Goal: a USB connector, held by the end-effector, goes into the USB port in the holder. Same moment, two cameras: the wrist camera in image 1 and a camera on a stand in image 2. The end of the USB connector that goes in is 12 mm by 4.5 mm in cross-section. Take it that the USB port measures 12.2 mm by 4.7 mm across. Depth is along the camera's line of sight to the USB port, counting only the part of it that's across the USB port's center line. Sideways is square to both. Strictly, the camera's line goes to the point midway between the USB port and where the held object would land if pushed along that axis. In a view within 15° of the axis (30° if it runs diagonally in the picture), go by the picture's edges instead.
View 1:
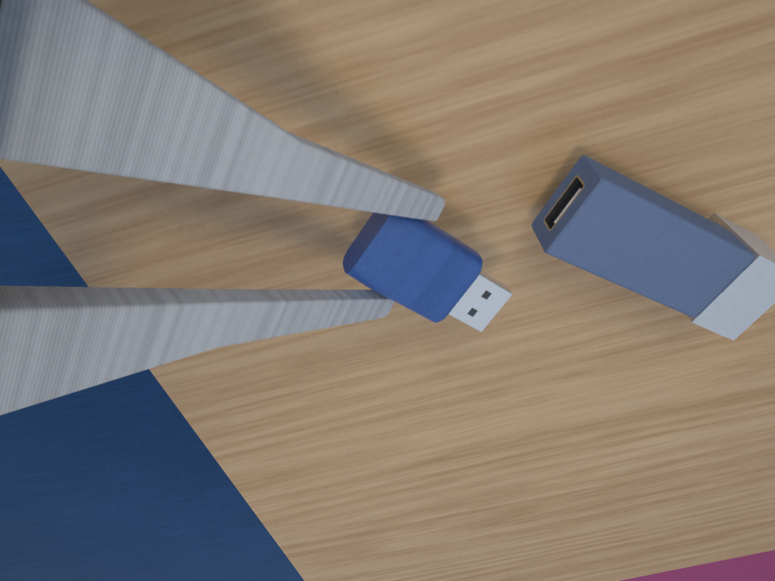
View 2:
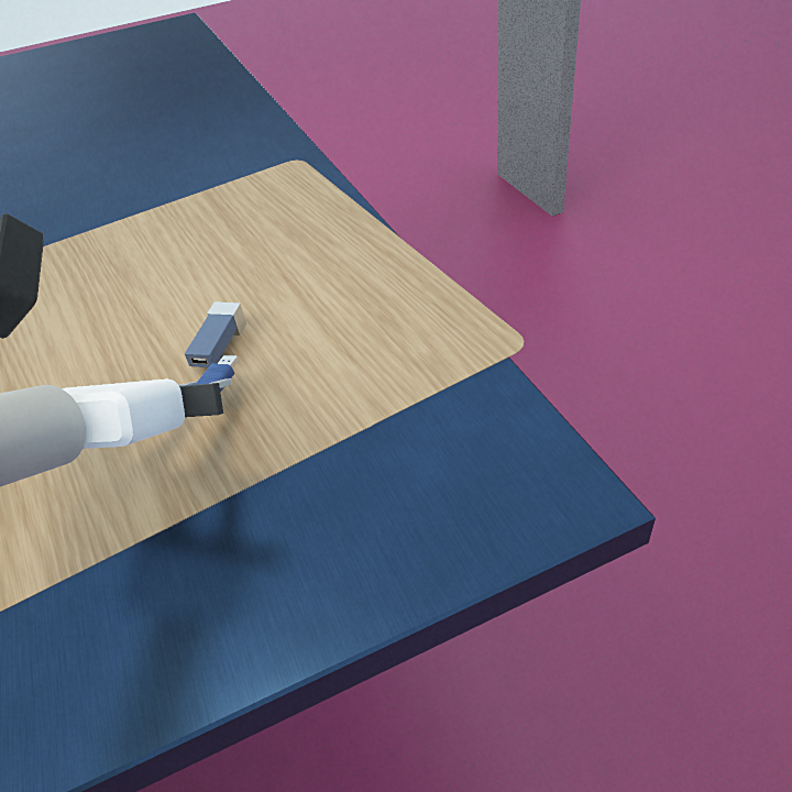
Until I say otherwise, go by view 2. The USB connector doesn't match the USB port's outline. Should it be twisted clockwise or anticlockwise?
clockwise
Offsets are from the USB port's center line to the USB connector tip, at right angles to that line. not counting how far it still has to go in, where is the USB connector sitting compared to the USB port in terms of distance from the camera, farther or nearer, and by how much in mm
nearer, 22.4 mm
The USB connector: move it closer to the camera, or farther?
Farther
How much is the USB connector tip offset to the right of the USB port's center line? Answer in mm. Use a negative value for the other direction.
+18.7
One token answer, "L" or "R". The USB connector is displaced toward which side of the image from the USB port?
R
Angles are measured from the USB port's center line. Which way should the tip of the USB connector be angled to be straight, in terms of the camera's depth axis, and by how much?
Away from the camera, 4.9°
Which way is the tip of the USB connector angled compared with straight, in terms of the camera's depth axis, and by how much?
Toward the camera, 4.9°
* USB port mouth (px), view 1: [563, 203]
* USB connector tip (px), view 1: [494, 309]
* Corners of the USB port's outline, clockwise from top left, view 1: [576, 176], [583, 185], [550, 230], [544, 219]
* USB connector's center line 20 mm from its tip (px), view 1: [429, 271]
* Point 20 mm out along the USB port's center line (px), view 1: [489, 168]
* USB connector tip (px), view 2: [231, 358]
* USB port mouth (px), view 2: [199, 361]
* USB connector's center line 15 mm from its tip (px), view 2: [220, 371]
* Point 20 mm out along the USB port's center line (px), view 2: [188, 379]
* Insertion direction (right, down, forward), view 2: [0.20, -0.70, 0.69]
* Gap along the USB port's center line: 2.0 mm
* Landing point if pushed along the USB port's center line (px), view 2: [232, 356]
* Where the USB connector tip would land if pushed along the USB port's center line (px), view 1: [501, 311]
